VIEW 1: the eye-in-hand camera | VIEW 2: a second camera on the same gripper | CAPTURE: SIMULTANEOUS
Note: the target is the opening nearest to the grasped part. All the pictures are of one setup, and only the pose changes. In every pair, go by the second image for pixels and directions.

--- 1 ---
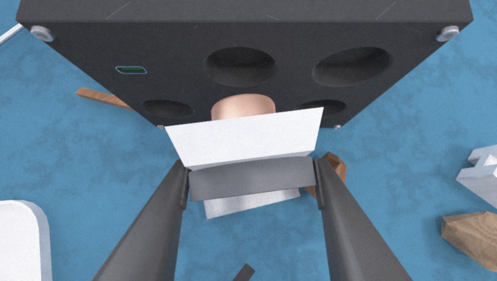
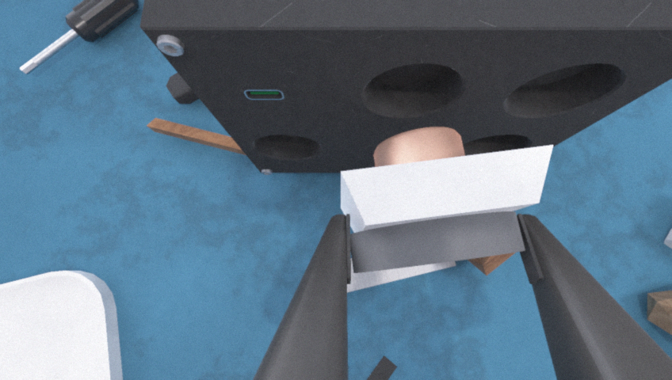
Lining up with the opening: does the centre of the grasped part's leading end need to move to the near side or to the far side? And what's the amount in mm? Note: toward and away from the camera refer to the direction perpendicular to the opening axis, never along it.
3.4 mm to the near side
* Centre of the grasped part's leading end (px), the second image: (415, 144)
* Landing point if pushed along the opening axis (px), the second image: (412, 99)

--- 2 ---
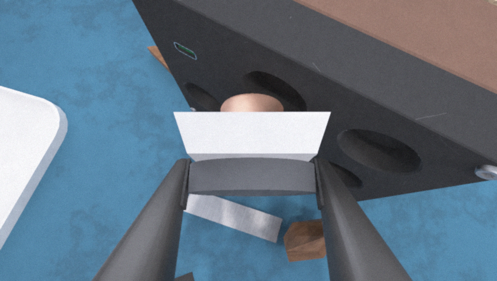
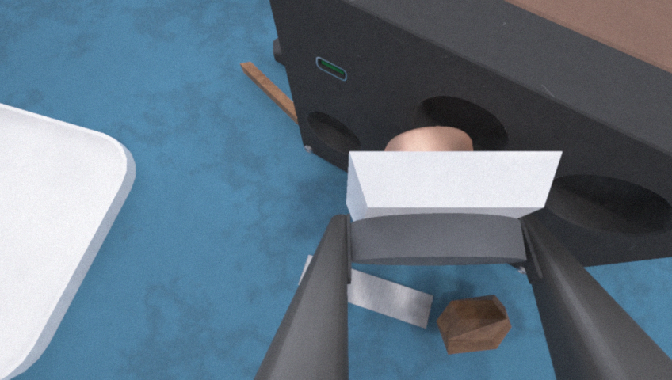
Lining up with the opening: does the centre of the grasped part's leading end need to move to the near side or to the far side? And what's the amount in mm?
2.0 mm to the near side
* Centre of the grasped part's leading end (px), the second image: (426, 146)
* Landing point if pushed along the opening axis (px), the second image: (437, 127)
